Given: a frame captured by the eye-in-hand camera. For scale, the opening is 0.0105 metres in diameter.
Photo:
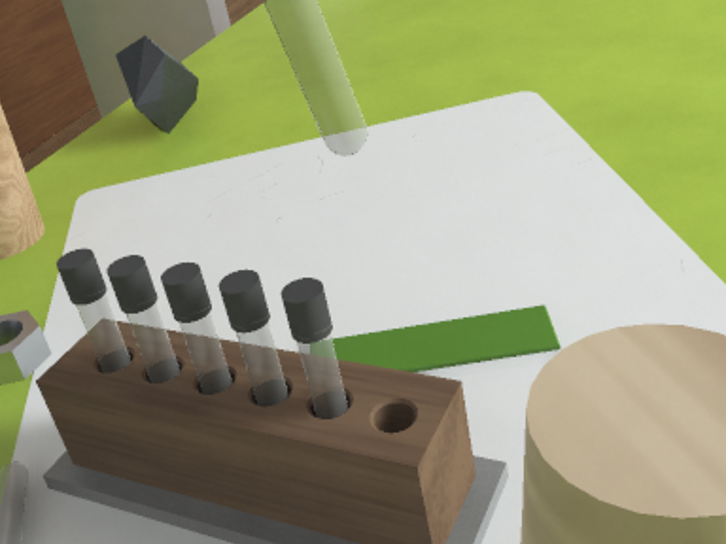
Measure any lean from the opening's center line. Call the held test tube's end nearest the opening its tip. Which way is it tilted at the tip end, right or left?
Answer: right
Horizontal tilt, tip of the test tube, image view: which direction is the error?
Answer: Right
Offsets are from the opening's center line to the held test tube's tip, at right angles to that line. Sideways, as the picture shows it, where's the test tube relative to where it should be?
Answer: Too far right
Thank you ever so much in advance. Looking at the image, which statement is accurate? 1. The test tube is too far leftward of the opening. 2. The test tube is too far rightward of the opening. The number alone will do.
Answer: 2
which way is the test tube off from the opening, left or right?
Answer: right
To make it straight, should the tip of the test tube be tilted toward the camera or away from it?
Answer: The tip should be tilted 6° toward the camera.
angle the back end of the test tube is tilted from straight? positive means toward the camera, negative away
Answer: +6°
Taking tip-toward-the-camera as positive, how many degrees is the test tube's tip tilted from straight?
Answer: -6 degrees
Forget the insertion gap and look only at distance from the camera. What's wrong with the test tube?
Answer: Too close to the camera.
